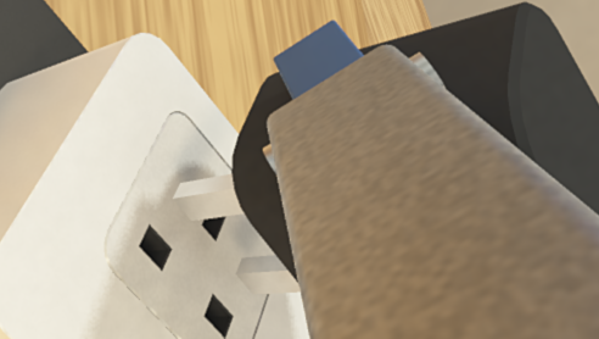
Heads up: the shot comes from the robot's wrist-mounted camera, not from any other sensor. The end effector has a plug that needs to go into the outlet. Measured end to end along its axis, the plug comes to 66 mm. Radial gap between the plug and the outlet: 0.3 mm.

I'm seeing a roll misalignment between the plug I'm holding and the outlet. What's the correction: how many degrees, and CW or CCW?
2° CCW
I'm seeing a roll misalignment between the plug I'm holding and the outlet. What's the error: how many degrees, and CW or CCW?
2° CW
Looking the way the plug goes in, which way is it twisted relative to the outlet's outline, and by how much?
Clockwise, 2°
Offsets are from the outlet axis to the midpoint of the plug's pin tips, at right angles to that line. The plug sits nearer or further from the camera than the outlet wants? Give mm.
Further, 2.4 mm.
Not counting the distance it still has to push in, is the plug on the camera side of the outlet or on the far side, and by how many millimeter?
On the far side, 2.4 mm.
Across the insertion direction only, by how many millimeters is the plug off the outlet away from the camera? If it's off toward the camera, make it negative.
+2.4 mm
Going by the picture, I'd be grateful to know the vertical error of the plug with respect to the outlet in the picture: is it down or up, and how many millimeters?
Up, 7.4 mm
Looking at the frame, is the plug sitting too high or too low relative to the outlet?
Too high
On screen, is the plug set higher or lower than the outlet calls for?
higher
